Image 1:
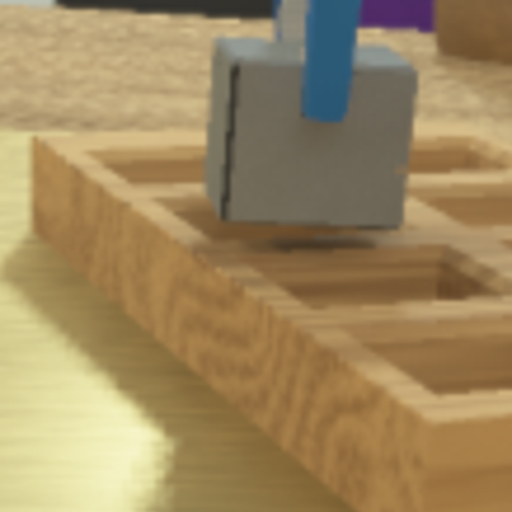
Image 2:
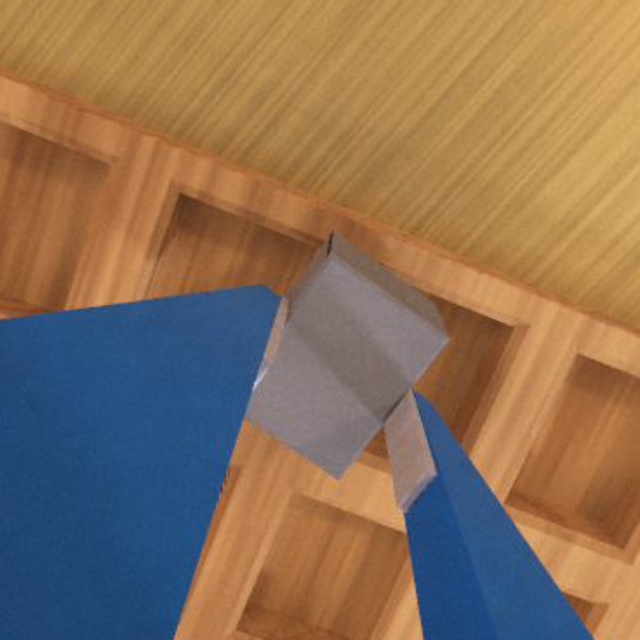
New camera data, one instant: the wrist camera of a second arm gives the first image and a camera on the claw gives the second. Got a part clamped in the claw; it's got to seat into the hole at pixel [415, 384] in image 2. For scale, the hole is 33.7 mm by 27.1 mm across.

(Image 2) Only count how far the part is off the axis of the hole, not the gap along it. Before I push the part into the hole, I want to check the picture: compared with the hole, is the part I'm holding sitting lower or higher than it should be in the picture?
higher

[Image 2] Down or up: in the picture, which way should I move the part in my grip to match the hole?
down

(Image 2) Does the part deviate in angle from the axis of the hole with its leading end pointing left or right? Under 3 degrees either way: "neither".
neither

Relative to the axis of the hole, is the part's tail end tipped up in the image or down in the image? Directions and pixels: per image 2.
Down

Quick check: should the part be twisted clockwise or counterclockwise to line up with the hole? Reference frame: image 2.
counterclockwise

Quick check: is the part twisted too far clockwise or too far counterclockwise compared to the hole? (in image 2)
clockwise
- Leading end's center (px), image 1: (299, 211)
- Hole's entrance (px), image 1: (283, 213)
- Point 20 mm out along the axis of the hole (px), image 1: (290, 95)
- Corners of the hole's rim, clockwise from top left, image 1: (164, 199), (340, 191), (406, 228), (220, 237)
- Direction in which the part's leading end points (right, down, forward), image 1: [-0.07, 0.91, 0.41]
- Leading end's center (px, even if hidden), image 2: (336, 331)
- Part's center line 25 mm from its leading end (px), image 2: (334, 371)
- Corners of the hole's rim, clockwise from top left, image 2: (384, 276), (517, 329), (444, 485), (316, 436)
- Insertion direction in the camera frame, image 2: [0.00, -0.26, 0.96]
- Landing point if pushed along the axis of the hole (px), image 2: (336, 325)
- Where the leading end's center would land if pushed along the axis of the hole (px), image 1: (298, 241)

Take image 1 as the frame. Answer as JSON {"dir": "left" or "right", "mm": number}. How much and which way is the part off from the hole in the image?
{"dir": "right", "mm": 2.7}

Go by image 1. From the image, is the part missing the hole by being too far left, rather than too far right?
No
